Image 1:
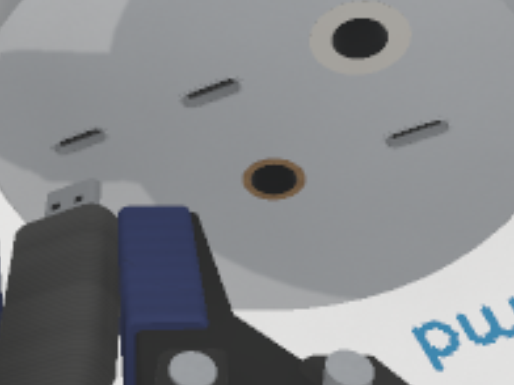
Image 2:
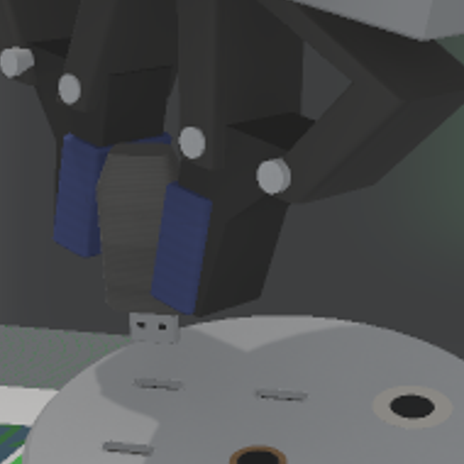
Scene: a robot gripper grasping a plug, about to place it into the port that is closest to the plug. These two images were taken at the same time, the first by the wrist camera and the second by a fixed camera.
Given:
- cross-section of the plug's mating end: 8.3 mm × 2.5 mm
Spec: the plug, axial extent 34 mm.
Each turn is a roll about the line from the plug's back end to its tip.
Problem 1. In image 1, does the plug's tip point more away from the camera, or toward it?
Away

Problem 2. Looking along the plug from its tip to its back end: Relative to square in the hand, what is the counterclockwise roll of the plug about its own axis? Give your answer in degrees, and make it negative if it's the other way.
-31

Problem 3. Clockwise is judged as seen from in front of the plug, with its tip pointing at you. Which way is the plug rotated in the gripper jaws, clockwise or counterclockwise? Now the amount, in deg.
Clockwise, 31°

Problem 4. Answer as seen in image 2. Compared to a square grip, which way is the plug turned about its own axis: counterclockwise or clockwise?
Counterclockwise
